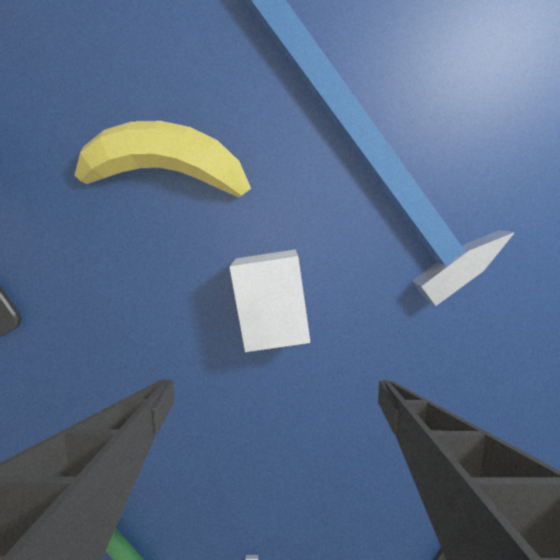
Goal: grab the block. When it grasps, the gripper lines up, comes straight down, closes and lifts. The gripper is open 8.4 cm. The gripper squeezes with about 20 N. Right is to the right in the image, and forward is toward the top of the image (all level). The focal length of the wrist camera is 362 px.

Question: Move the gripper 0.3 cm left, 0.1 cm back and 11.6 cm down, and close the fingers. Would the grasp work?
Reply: No.

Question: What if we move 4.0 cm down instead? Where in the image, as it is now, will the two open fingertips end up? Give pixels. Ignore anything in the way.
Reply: (196, 351) and (357, 352)

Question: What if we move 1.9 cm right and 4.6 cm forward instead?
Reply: (217, 280) and (434, 281)

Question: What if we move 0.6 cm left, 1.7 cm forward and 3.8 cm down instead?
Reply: (182, 321) and (348, 322)

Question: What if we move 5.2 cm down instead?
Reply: (200, 343) and (353, 343)

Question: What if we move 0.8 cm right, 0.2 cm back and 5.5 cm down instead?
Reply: (215, 343) and (365, 344)

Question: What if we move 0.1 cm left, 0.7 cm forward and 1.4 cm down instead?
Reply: (178, 361) and (367, 362)

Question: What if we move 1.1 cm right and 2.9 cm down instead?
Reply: (213, 360) and (384, 361)
